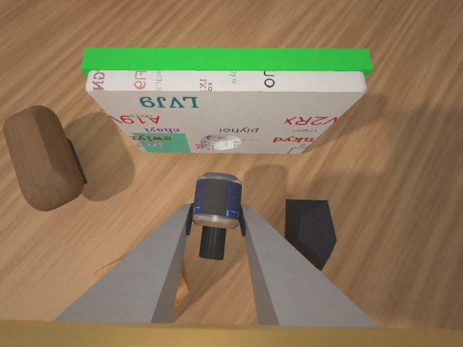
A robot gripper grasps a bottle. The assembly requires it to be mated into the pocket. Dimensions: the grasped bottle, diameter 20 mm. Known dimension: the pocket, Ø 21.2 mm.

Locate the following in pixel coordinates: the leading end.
[220, 176]
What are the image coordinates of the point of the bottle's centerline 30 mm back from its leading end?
[212, 248]
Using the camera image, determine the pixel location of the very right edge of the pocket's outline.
[241, 142]
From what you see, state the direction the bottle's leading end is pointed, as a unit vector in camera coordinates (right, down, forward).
[0.12, -0.96, 0.27]
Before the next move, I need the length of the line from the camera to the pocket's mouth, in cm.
11.7 cm
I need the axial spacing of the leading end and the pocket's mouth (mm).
20.5 mm
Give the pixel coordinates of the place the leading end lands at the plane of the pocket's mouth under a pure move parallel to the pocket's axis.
[220, 134]
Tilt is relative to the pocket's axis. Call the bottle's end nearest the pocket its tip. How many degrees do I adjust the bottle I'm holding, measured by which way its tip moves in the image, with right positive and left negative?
-6°
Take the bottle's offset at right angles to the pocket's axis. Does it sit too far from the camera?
No.
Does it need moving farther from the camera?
Yes.
